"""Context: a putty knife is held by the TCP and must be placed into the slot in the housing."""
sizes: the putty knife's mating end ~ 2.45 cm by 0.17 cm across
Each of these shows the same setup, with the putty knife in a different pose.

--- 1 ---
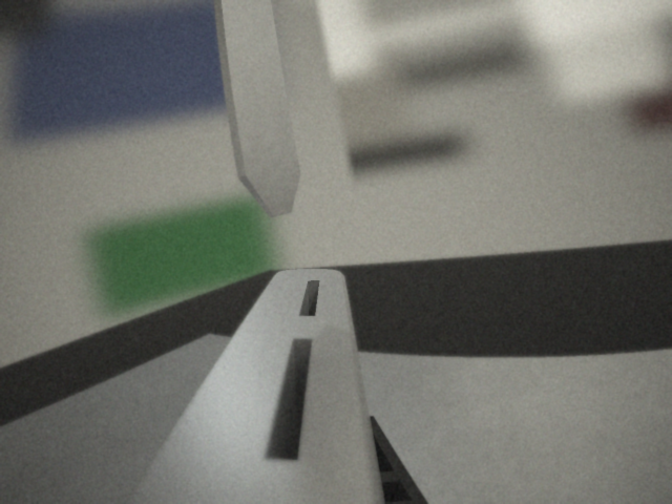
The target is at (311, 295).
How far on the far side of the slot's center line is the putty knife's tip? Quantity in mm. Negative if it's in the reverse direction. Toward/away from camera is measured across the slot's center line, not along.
-0.1
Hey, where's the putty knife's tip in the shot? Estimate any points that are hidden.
(281, 215)
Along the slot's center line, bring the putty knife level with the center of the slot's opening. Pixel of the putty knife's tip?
(283, 296)
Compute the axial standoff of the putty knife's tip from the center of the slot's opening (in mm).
16.6 mm

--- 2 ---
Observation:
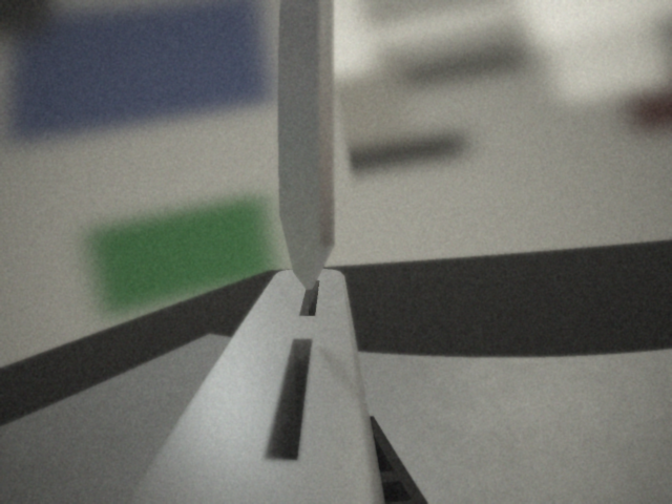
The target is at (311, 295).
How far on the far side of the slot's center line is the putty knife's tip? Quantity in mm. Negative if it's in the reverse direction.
-18.9
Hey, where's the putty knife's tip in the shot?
(302, 280)
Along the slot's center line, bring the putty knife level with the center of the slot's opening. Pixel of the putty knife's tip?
(303, 329)
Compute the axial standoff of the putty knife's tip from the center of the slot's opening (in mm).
7.9 mm

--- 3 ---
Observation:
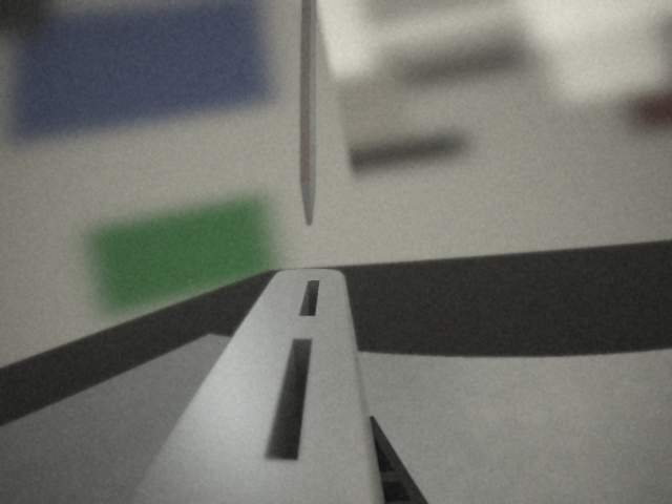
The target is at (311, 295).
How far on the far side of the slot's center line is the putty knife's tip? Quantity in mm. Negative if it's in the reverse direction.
0.0
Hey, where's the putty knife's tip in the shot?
(309, 223)
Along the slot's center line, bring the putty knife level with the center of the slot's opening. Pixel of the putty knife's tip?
(311, 295)
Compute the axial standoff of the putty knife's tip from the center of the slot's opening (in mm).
14.8 mm

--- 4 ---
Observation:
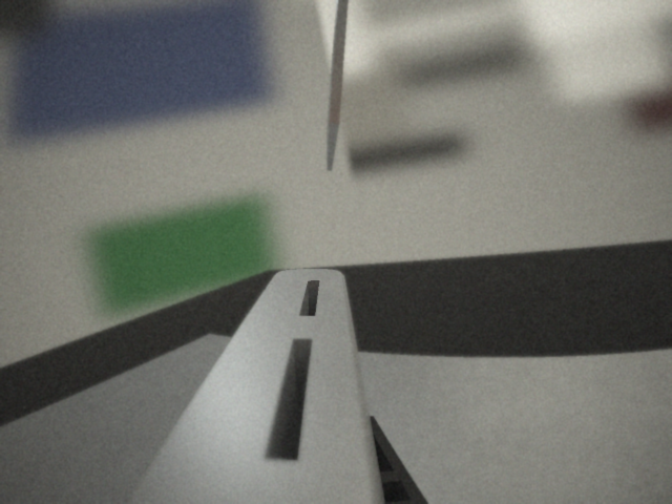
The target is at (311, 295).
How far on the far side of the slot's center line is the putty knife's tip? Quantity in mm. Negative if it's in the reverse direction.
-2.3
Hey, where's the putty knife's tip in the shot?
(329, 169)
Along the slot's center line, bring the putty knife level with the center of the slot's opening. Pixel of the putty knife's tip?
(330, 298)
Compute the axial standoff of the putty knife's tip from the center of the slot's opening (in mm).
25.4 mm

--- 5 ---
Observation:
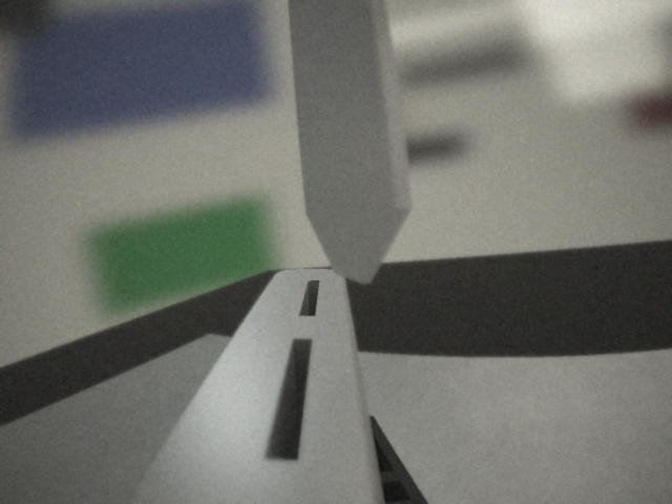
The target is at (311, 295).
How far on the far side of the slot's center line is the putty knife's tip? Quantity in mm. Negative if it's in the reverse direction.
-28.8
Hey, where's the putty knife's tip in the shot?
(351, 277)
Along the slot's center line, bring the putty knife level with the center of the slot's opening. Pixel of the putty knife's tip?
(350, 356)
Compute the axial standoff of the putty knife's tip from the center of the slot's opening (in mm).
10.5 mm

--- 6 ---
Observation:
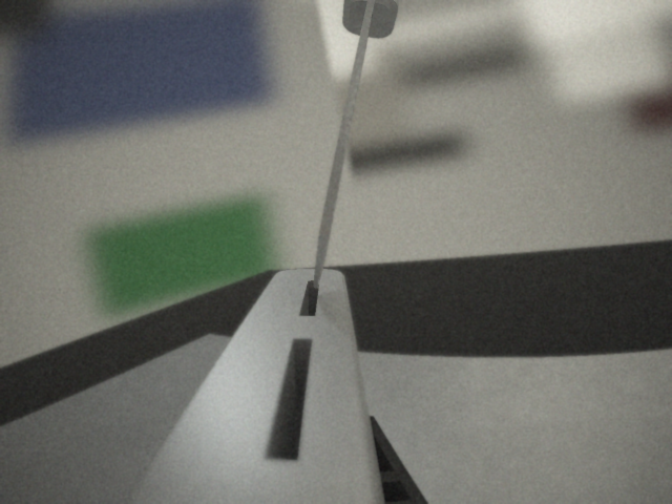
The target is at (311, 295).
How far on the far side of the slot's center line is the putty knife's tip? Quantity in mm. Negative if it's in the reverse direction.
-2.9
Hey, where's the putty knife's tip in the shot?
(315, 286)
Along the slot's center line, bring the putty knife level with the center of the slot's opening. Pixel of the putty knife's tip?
(315, 299)
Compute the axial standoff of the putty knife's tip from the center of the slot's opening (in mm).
2.6 mm

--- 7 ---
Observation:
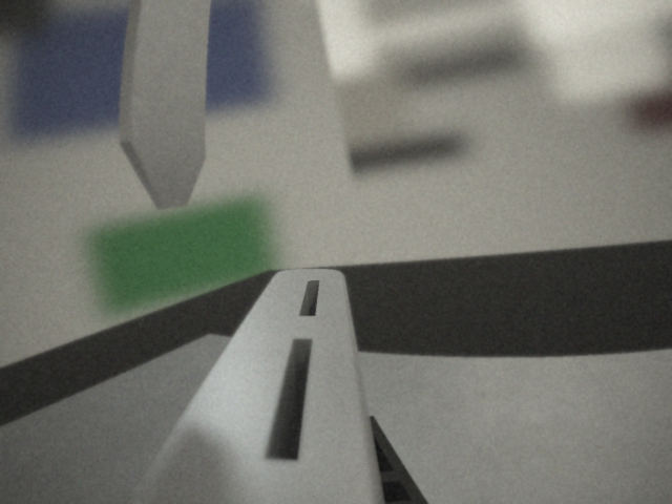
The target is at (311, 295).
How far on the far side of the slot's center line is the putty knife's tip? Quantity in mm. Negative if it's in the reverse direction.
-18.6
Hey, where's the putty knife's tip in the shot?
(173, 207)
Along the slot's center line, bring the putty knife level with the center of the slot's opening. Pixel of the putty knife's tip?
(185, 336)
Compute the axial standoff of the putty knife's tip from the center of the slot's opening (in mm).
19.3 mm

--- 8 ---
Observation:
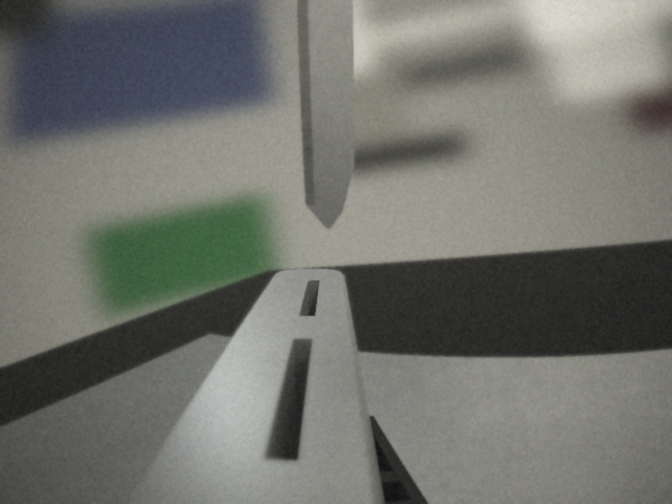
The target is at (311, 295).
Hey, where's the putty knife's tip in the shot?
(334, 220)
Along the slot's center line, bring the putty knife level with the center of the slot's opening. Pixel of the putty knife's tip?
(334, 295)
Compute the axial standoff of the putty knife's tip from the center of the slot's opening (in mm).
15.5 mm
